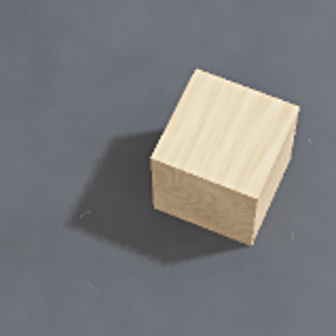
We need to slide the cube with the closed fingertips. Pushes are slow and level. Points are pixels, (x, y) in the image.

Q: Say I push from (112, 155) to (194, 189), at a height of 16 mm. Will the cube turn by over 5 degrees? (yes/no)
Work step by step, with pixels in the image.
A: In the image, it goes mostly right.
The center of mass is at (224, 158). Projected to the push's height, it's at (223, 169).
The push's line passes below the center of mass.
Pushing right, below the center of mass, turns it counterclockwise.
Answer: yes
